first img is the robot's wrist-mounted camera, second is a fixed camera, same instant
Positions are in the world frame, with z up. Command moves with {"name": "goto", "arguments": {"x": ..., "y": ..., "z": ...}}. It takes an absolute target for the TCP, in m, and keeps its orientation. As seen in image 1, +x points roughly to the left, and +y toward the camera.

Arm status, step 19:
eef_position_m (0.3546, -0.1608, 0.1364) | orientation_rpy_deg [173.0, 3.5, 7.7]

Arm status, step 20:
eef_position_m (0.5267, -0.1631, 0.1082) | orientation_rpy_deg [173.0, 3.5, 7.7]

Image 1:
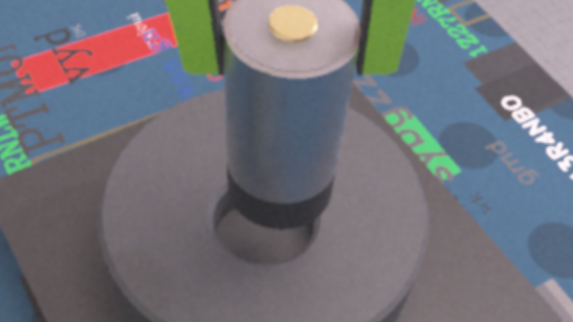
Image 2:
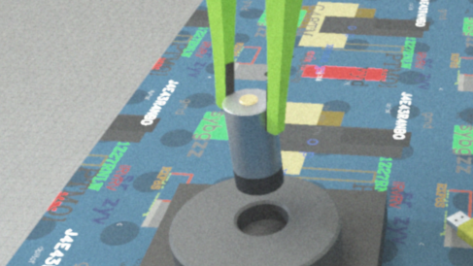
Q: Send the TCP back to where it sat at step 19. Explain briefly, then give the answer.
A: Now at (0.5267, -0.1631, 0.1082)
Move by (-0.1721, 0.0023, 0.0282)
x: 0.5267 - 0.1721 = 0.3546
y: -0.1631 + 0.0023 = -0.1608
z: 0.1082 + 0.0282 = 0.1364
Answer: {"name": "goto", "arguments": {"x": 0.3546, "y": -0.1608, "z": 0.1364}}

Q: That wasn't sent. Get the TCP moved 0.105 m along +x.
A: {"name": "goto", "arguments": {"x": 0.6317, "y": -0.1631, "z": 0.1082}}

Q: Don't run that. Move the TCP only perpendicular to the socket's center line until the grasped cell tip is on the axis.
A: {"name": "goto", "arguments": {"x": 0.5307, "y": -0.1673, "z": 0.1082}}
